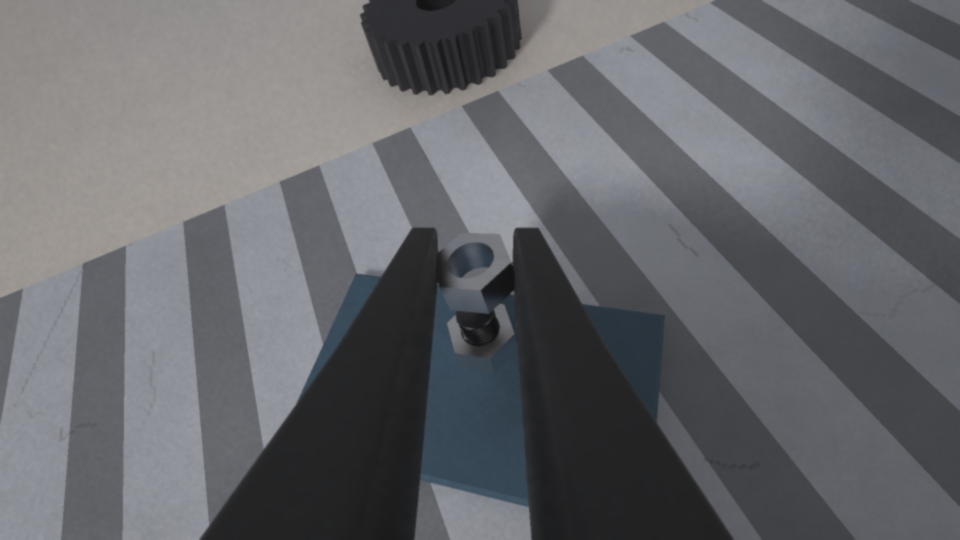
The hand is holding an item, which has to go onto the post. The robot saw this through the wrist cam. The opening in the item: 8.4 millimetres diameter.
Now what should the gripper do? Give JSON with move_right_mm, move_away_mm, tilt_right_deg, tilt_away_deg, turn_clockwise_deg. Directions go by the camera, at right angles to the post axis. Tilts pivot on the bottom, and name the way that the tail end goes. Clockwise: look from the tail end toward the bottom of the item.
{"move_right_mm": -2.6, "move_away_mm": 0.8, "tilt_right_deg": 2, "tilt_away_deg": -8, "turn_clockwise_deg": 0}
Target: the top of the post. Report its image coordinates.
(474, 311)
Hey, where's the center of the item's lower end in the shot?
(479, 284)
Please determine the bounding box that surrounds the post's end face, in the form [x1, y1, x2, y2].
[455, 295, 493, 329]
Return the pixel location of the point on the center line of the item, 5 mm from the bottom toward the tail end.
(473, 266)
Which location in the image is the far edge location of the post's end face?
(469, 296)
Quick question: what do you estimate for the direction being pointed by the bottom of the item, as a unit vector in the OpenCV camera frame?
[0.24, 0.65, 0.72]
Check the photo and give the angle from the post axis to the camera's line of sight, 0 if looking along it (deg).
32°
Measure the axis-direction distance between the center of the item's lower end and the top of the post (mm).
9.7 mm
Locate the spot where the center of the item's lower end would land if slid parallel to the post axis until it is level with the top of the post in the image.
(487, 311)
